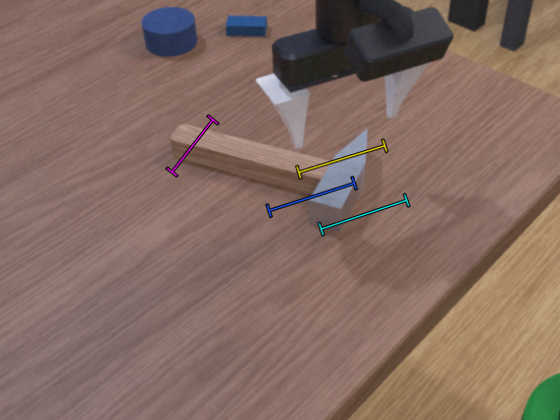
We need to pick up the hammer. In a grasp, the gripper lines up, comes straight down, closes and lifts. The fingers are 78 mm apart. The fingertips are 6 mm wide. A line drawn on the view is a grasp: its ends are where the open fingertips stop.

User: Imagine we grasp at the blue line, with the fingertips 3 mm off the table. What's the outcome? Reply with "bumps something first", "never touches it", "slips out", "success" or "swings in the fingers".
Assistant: bumps something first
